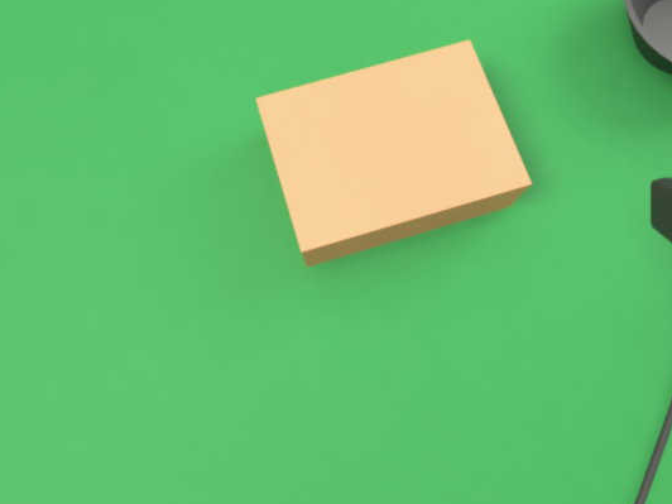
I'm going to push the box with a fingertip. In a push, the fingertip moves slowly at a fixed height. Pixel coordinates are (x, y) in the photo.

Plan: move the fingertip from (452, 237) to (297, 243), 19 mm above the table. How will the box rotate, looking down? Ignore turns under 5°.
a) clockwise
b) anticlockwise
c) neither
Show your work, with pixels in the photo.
In the photo, it goes mostly left.
The center of mass is at (387, 154). Projected to the push's height, it's at (388, 150).
The push's line passes below the center of mass.
Pushing left, below the center of mass, turns it clockwise.
Answer: a
